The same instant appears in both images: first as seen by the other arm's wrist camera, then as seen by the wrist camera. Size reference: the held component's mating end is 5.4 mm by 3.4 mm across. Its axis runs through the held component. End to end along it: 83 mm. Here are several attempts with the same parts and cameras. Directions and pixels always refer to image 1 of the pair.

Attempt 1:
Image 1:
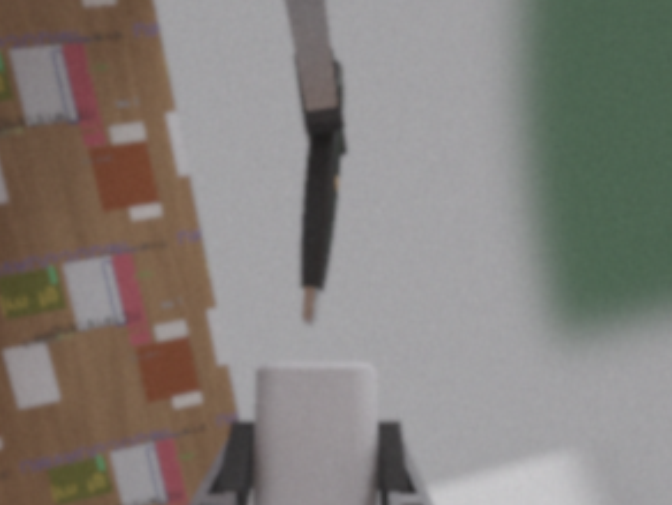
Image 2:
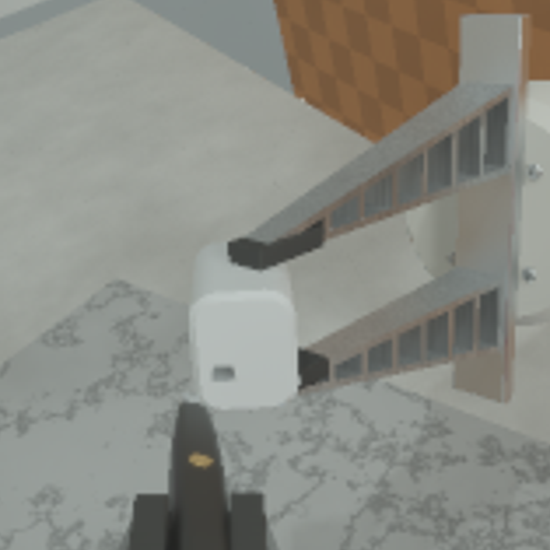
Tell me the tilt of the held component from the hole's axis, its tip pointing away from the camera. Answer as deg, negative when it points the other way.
4
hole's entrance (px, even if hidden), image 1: (302, 371)
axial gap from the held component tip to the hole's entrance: 14.4 mm

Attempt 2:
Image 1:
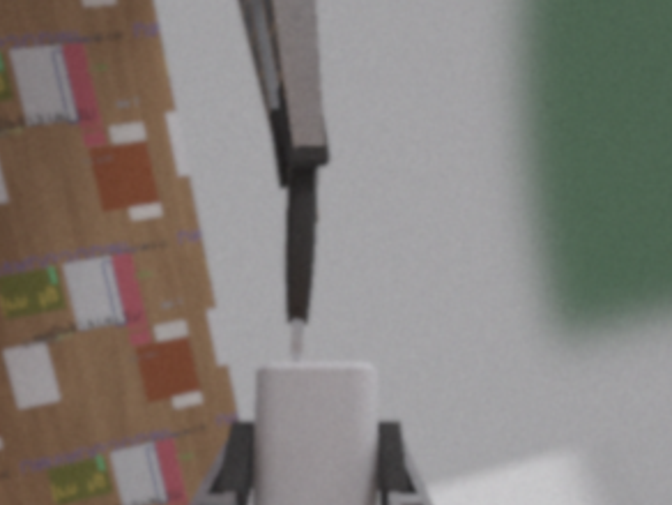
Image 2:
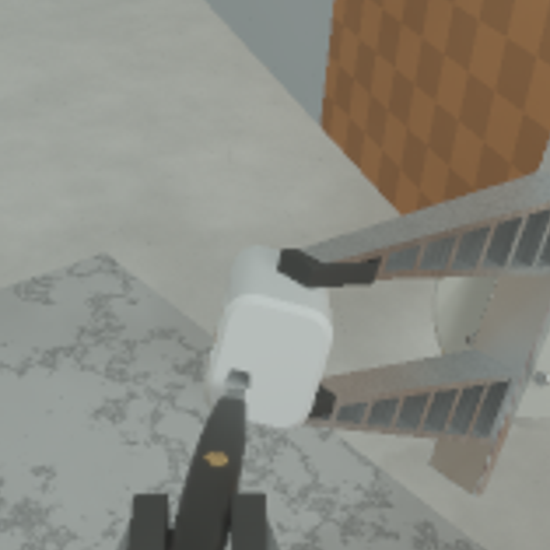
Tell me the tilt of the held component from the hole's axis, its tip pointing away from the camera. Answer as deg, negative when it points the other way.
-3
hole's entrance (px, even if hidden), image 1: (302, 371)
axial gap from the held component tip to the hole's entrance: 3.1 mm

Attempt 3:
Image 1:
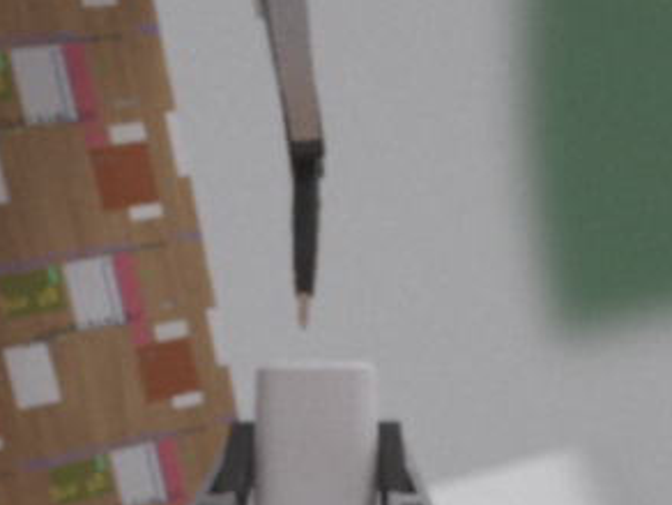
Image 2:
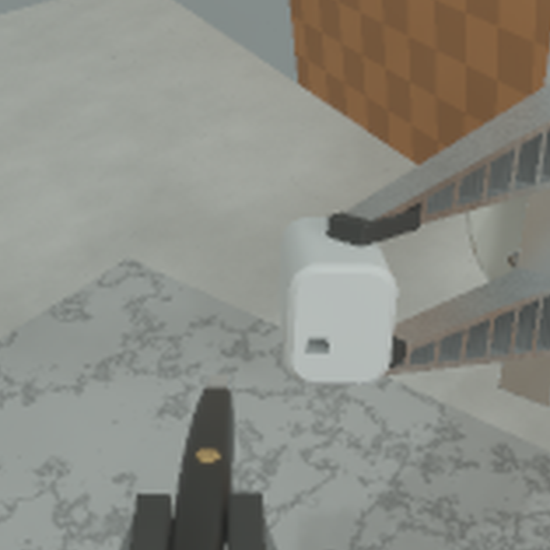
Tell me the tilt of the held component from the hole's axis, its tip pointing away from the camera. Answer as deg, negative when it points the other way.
-3
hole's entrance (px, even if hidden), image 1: (302, 371)
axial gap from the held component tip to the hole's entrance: 17.1 mm

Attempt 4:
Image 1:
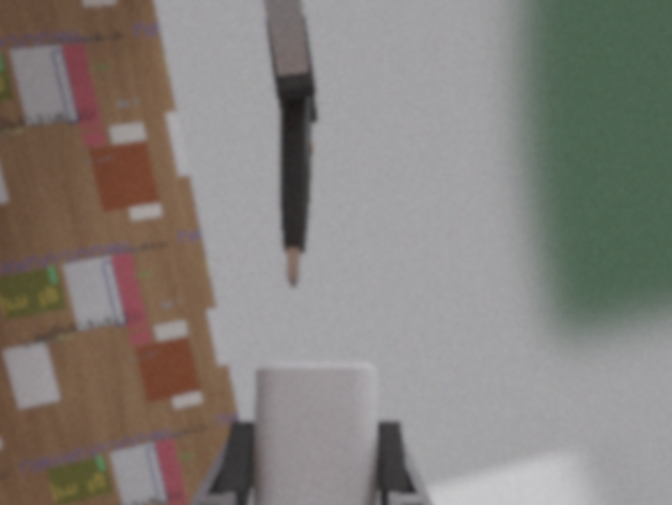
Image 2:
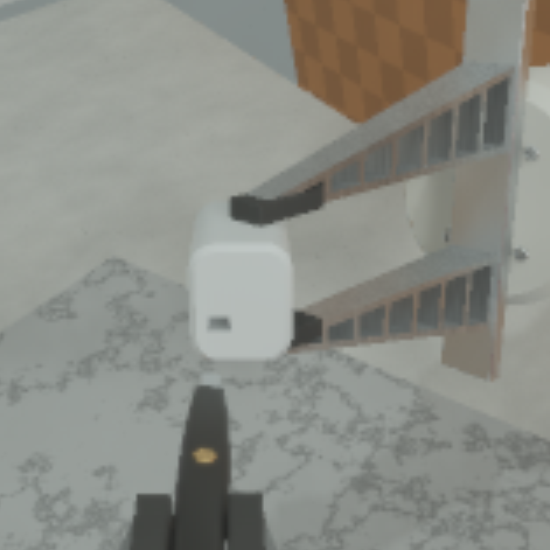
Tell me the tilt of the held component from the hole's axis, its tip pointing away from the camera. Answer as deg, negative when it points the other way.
0
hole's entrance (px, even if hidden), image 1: (302, 371)
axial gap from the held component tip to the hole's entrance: 24.6 mm

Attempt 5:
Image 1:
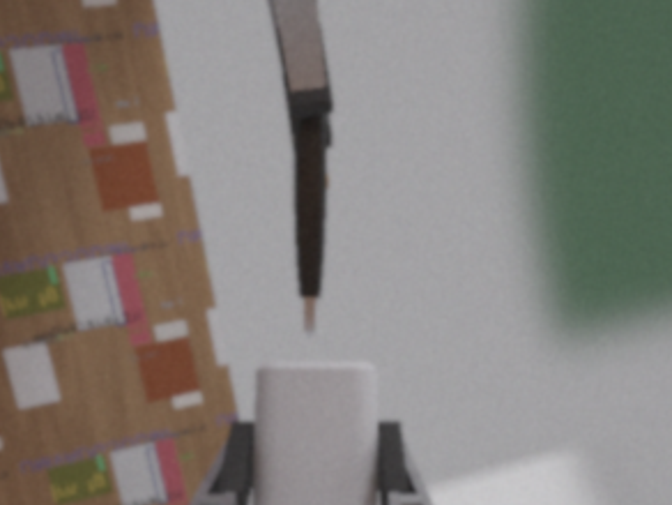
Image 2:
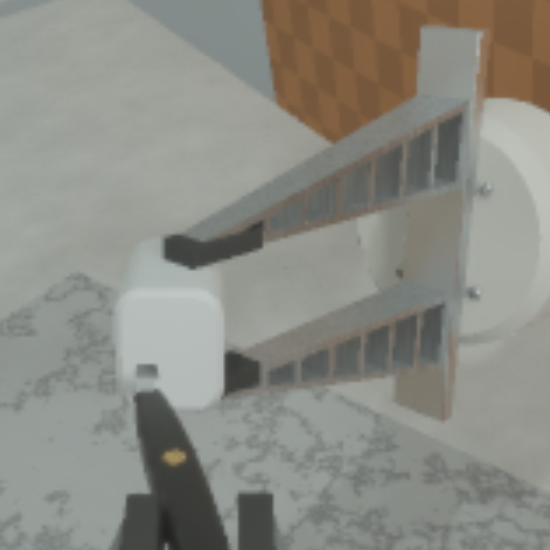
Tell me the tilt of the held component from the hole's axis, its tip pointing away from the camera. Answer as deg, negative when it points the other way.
13
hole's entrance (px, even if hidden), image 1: (302, 371)
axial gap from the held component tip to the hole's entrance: 9.7 mm
